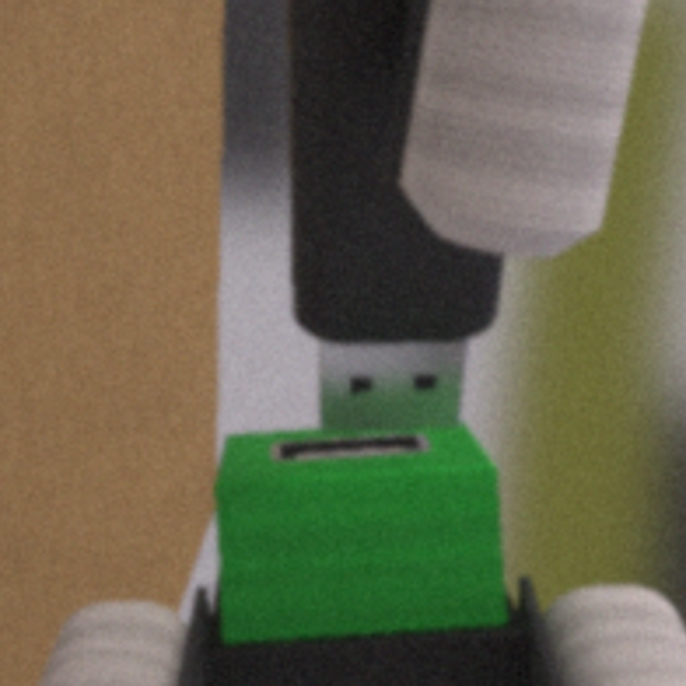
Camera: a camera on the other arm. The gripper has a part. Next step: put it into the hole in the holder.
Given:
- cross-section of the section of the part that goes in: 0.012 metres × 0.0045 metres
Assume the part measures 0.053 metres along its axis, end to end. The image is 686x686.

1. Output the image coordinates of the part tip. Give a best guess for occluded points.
(387, 413)
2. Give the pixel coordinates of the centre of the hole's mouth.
(349, 447)
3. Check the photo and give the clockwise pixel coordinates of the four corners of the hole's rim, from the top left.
(280, 444), (415, 435), (422, 449), (280, 459)
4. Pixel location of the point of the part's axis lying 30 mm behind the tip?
(404, 112)
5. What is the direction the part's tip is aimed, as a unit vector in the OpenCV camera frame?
[0.01, 0.84, 0.54]
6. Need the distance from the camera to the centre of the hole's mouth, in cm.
9.3 cm
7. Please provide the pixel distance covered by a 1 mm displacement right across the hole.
11.3
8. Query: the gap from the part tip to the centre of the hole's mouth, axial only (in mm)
3.0 mm
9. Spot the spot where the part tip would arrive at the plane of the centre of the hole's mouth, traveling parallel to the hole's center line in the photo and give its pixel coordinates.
(389, 447)
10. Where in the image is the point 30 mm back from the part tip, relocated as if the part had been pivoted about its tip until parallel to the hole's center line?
(366, 70)
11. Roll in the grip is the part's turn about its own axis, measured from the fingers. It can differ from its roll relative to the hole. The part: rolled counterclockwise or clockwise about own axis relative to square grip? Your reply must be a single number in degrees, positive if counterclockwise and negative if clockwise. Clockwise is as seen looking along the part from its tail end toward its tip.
-3
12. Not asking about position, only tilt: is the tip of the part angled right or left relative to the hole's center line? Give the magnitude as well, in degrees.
Left, 4°
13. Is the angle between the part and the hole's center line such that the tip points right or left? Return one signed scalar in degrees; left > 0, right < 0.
4
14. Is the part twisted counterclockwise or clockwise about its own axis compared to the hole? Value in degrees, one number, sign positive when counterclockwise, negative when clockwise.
0
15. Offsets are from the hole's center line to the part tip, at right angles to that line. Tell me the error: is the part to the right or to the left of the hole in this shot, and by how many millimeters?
To the right, 3.5 millimeters
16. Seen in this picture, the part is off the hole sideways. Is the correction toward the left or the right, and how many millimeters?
Toward the left, 3.5 mm
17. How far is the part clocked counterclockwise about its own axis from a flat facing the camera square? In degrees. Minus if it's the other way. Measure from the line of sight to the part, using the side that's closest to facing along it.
9
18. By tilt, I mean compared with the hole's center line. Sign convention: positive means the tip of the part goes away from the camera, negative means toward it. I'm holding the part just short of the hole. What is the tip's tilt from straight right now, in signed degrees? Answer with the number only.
32
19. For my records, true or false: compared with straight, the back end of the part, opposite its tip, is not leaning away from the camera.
True
